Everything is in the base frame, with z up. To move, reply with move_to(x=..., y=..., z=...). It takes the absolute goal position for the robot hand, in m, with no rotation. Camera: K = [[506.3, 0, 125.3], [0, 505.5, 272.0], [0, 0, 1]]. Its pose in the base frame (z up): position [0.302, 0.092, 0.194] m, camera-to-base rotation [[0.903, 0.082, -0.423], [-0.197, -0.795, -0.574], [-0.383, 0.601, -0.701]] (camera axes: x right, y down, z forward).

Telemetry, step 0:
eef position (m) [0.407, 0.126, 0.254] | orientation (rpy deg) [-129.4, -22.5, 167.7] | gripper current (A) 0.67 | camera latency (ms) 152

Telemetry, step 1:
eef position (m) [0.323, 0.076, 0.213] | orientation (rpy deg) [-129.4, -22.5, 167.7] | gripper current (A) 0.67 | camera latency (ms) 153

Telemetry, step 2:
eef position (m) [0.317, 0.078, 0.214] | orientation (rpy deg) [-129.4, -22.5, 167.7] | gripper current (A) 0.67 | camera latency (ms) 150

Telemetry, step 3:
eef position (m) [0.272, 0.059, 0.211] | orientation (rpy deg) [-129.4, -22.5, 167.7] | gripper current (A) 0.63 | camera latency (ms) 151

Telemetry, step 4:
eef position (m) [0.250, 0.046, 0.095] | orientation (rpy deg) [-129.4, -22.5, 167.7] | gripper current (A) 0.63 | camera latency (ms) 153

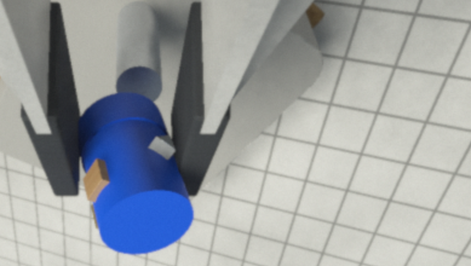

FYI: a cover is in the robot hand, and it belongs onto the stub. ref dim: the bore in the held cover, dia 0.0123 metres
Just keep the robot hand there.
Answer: move_to(x=0.250, y=0.046, z=0.095)
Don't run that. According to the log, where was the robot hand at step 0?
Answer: [0.407, 0.126, 0.254]
